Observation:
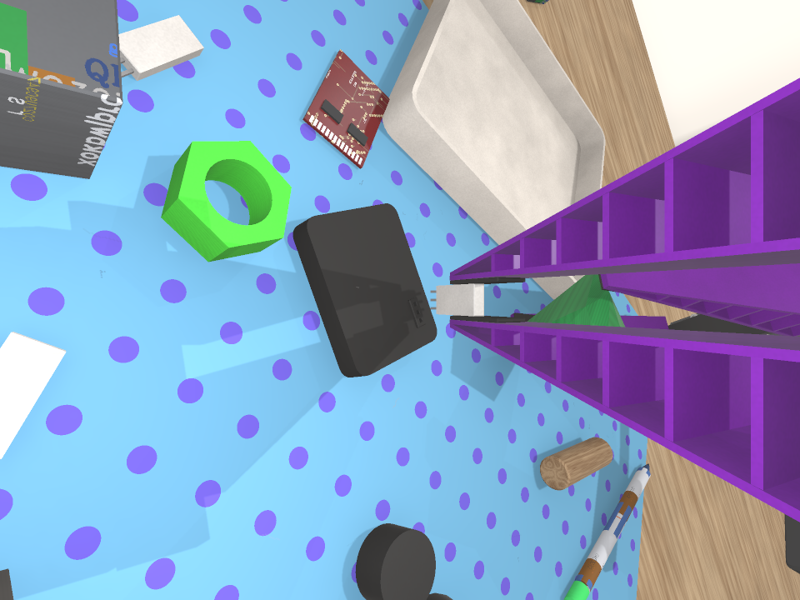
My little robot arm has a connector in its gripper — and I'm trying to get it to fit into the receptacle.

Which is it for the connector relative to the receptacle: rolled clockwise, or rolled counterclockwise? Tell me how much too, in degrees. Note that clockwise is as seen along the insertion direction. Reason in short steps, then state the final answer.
Across its tip, its midline runs from [431, 309] to [431, 290]
Matched to the receptacle, that would run from [434, 309] to [429, 290]
So it's rolled about 18° clockwise
So: Clockwise, 18°

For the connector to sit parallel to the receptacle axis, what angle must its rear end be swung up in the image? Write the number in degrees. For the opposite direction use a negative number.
8

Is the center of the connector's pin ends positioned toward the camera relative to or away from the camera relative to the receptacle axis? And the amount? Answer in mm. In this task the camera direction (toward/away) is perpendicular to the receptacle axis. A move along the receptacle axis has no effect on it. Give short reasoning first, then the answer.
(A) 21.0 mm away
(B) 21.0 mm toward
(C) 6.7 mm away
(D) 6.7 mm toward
Tip at [431, 299], receptacle at [418, 312]
Gap along the axis ≈ 2.8 mm
Pushed straight in, it lands at [426, 301]
Its miss has a component of 11.0 px away from the camera
Scale that way ≈ 1.64 px/mm
Offset = 11.0 / 1.64 = 6.7 mm
So: C

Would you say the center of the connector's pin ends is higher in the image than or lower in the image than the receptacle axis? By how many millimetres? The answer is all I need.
Higher, 3.5 mm

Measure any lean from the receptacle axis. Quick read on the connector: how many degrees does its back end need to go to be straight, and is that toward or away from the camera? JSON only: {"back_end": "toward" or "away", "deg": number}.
{"back_end": "away", "deg": 19}

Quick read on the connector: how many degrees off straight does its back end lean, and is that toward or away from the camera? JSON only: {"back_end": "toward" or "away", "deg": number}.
{"back_end": "toward", "deg": 19}
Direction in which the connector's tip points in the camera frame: [-0.44, 0.00, 0.90]
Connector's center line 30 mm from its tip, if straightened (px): [489, 284]
